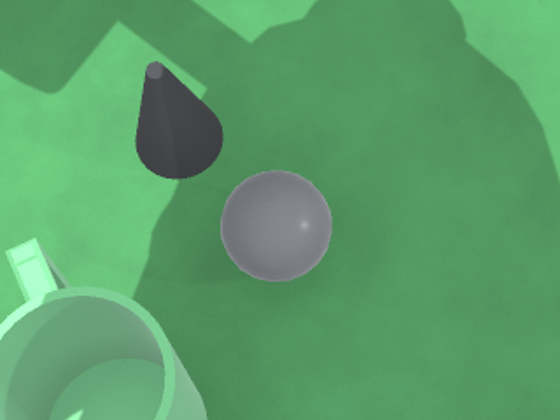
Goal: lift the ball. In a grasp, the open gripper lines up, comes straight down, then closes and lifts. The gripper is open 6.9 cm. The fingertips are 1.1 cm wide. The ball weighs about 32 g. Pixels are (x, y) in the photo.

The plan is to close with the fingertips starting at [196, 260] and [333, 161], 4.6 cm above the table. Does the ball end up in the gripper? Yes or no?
No
